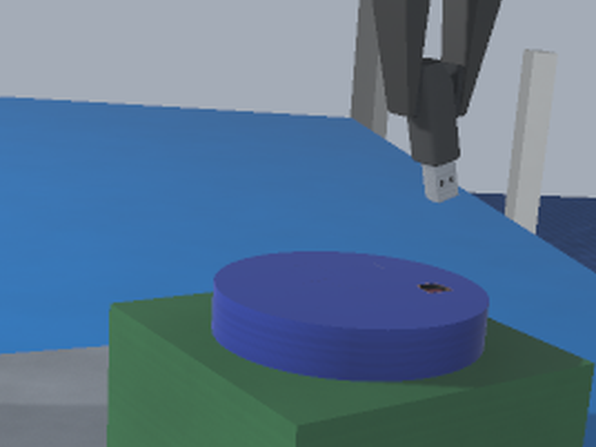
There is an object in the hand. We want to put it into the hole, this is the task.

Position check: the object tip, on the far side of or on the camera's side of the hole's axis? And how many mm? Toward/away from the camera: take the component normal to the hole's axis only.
Hard to tell from this view: somewhere between 4 mm to the camera's side and 7 mm to the far side. A closer look or another angle would help.
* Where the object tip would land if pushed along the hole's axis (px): (431, 287)
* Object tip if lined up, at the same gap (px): (442, 196)
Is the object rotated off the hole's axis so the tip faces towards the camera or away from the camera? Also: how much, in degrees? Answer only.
Away, 11°
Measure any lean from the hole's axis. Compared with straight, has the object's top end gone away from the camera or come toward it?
Toward
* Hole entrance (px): (433, 287)
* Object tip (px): (440, 196)
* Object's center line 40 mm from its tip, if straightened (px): (454, 60)
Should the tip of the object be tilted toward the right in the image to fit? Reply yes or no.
no
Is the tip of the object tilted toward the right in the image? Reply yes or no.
yes
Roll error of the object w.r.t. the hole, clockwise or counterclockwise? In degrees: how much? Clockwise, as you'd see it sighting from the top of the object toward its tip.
Hard to tell from this view: probably between 15° clockwise and 24° counterclockwise. I'd look again from closer, or from another side.
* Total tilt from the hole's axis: 16°
